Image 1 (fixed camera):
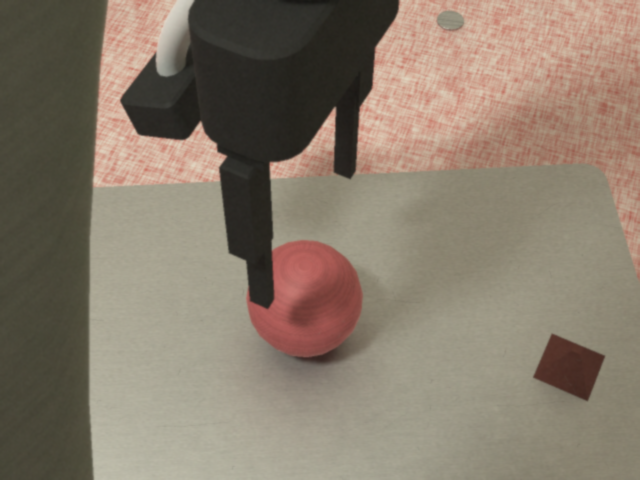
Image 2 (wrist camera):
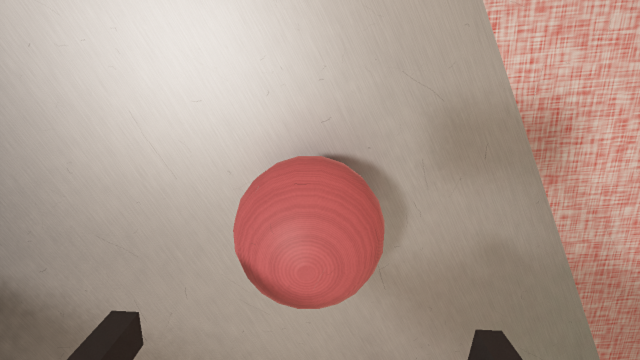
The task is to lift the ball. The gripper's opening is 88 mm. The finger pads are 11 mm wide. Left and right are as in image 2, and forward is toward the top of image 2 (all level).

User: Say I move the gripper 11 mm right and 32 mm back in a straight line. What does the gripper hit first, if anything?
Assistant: Nothing
